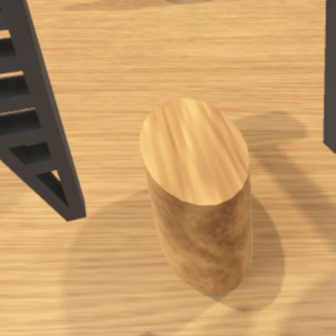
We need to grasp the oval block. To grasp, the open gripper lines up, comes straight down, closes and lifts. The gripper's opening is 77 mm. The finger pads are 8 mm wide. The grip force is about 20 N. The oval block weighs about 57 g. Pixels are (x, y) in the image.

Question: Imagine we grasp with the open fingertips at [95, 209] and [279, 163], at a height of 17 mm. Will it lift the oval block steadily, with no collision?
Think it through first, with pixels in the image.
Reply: Way in: clear.
The fingers overlap it by 23 mm from their tips.
Width at the pads: 37 mm
Once gripped, the pads press on it head-on.
Weight: about 57 g
Center of mass: [197, 184], 4 mm horizontally from the middle of where it's gripped
The pads can hold that.
Answer: Yes
